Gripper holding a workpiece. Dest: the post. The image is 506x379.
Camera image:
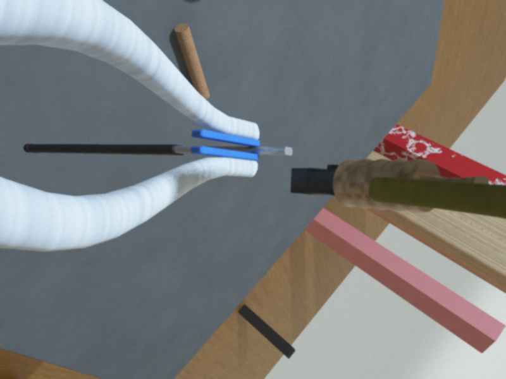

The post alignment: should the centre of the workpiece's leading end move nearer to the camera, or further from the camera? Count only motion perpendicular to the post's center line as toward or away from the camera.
Nearer
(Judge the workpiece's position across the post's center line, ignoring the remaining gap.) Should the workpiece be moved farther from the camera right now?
No
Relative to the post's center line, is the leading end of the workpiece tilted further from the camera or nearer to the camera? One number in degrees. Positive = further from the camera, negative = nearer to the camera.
19
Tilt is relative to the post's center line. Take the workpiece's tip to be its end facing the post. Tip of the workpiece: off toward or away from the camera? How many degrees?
Away, 19°
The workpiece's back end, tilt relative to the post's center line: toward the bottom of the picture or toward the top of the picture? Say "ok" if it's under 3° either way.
ok
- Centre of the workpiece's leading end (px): [302, 180]
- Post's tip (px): [288, 151]
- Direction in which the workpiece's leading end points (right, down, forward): [-0.67, -0.04, 0.74]
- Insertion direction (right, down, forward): [-0.88, -0.05, 0.48]
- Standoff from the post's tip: 3 mm
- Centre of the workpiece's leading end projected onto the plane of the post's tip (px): [294, 180]
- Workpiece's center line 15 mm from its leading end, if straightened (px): [342, 182]
